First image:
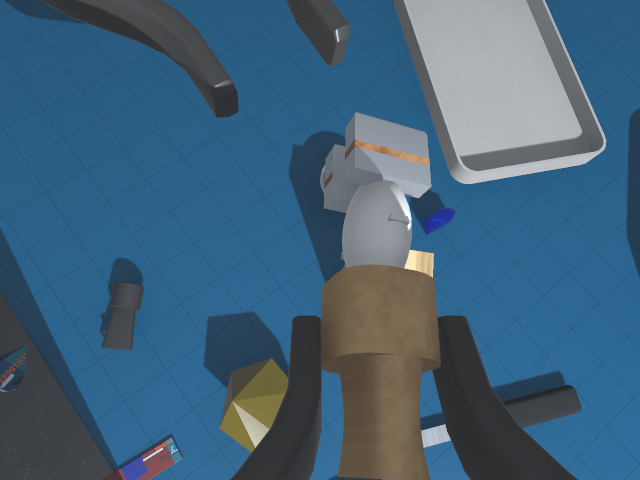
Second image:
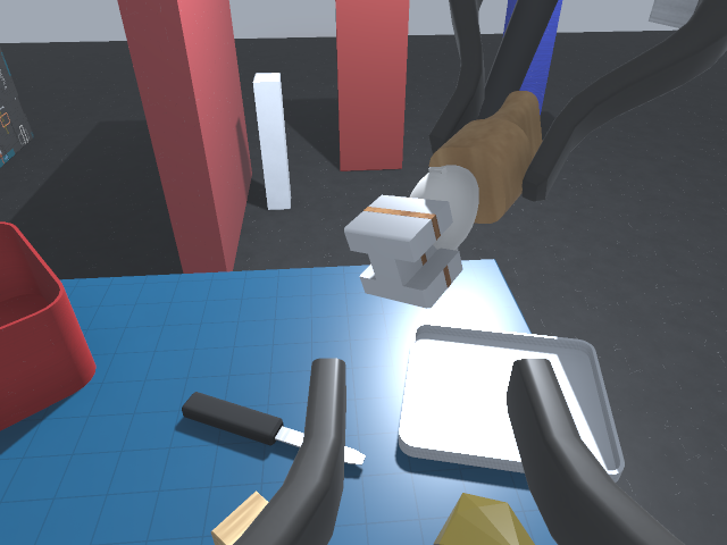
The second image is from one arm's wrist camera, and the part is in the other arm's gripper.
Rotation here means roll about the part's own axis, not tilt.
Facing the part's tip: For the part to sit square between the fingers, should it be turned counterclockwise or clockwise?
Clockwise
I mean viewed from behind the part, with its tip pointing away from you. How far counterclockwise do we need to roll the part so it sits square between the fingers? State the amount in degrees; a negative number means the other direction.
20.3
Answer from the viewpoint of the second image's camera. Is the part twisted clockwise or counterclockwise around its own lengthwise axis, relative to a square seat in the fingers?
Counterclockwise
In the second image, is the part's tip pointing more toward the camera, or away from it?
Toward
